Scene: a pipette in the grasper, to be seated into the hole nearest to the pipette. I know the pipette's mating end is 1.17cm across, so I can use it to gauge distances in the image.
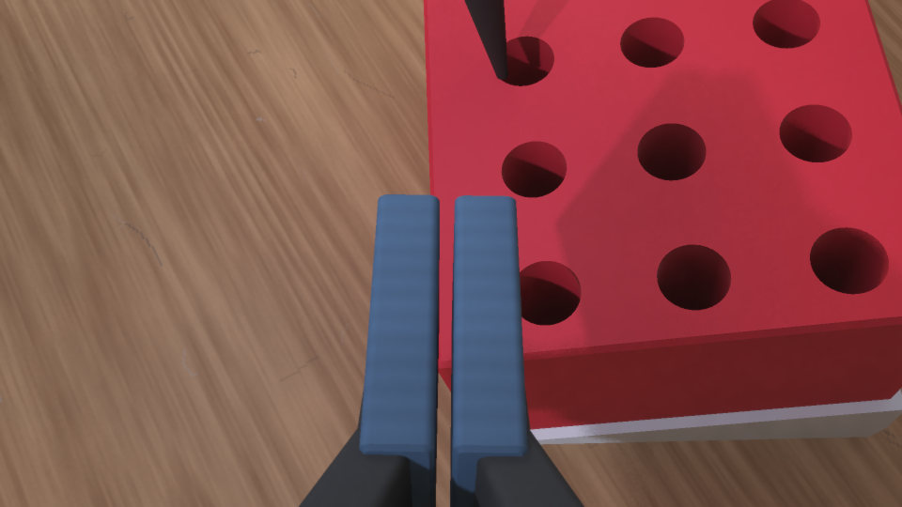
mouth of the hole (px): [523, 60]
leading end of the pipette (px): [502, 74]
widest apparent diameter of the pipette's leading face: 12 px
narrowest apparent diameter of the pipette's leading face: 9 px
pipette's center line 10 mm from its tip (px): [494, 40]
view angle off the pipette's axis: 41°
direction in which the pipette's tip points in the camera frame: [0.20, 0.46, 0.86]

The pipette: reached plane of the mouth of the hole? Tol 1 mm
yes
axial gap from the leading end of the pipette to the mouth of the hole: 0.2 mm
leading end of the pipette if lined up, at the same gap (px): [523, 60]
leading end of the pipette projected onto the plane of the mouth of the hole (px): [502, 75]

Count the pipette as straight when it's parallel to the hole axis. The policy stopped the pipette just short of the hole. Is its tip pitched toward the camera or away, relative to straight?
Its tip is pitched toward the camera.

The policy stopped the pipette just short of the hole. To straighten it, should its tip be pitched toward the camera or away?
Its tip should be pitched away from the camera.

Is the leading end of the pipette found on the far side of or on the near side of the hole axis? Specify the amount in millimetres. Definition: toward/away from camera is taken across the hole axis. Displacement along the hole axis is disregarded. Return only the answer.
2.5 mm to the near side
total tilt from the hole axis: 3°
